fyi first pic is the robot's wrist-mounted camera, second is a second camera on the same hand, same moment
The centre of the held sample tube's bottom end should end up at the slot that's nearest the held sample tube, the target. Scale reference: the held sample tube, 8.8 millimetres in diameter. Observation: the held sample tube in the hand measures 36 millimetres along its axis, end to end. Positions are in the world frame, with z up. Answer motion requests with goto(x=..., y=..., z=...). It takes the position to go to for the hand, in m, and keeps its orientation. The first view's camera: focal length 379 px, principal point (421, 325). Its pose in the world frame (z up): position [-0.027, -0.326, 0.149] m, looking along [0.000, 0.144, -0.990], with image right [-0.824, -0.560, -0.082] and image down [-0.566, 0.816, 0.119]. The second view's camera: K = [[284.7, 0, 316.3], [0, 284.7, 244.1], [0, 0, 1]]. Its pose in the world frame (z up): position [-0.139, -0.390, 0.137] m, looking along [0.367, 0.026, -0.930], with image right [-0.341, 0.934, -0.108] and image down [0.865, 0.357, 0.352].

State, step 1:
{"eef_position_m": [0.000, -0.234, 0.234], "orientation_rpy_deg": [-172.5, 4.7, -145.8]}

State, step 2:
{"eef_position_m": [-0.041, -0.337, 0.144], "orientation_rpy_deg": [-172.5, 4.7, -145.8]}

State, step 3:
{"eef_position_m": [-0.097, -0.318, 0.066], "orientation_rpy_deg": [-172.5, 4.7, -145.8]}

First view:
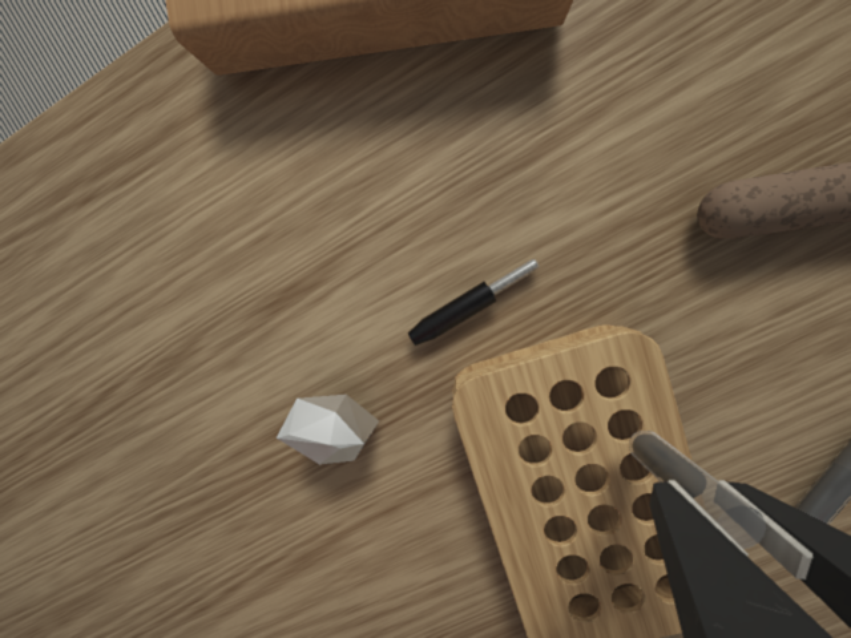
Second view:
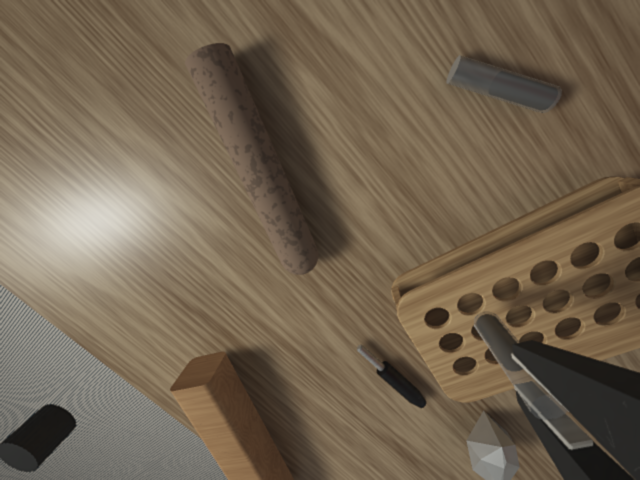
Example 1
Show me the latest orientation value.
[-172.5, 4.7, -145.8]
